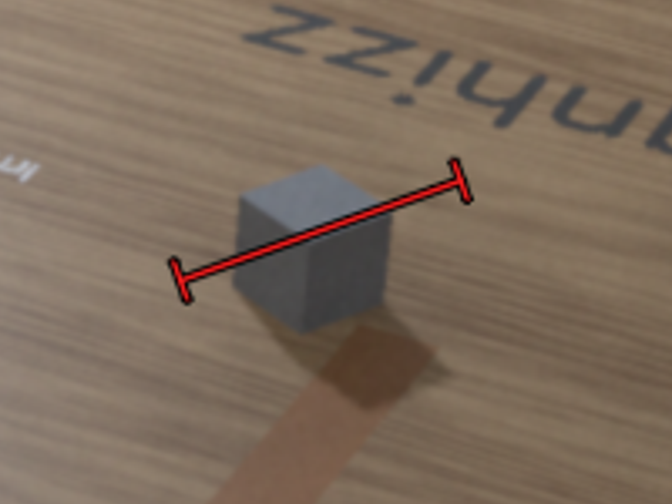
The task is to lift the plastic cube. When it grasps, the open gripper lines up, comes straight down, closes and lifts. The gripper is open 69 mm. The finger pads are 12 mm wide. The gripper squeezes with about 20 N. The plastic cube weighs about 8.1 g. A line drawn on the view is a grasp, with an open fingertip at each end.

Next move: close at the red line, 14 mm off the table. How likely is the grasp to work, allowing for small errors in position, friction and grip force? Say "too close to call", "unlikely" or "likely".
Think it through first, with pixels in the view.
Open fingertips: (180, 280) and (460, 180)
Way in: clear.
The fingers overlap it by 7 mm from their tips.
Width at the pads: 20 mm
Once gripped, the pads press on it head-on.
Weight: about 8.1 g
Center of mass: (311, 249), 0 mm horizontally from the middle of where it's gripped
The pads can hold that.
Answer: likely
